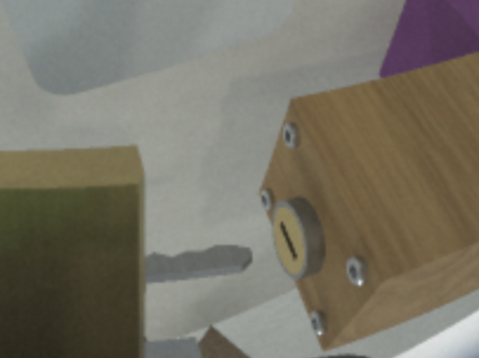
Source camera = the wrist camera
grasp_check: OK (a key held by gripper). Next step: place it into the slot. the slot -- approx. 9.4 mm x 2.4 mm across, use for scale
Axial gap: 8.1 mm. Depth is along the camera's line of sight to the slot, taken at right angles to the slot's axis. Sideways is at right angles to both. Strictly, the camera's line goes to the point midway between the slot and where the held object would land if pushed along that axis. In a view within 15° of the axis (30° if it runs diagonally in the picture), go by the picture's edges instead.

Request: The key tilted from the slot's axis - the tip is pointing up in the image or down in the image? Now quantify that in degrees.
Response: Down, 5°
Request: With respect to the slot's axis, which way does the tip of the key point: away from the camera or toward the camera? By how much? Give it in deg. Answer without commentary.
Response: Toward, 4°
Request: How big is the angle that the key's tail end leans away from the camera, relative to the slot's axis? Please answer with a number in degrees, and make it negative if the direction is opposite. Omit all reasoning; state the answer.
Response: 4
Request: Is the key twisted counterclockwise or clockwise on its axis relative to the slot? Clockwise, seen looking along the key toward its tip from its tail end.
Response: Counterclockwise
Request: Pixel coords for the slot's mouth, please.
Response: (288, 240)
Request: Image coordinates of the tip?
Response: (250, 254)
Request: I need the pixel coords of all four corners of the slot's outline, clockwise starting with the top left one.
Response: (282, 219), (297, 256), (294, 261), (279, 225)
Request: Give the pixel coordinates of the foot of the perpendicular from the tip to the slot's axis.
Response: (252, 249)
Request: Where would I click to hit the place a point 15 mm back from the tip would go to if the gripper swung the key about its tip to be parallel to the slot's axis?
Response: (179, 270)
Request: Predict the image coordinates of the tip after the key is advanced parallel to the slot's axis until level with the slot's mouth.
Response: (287, 245)
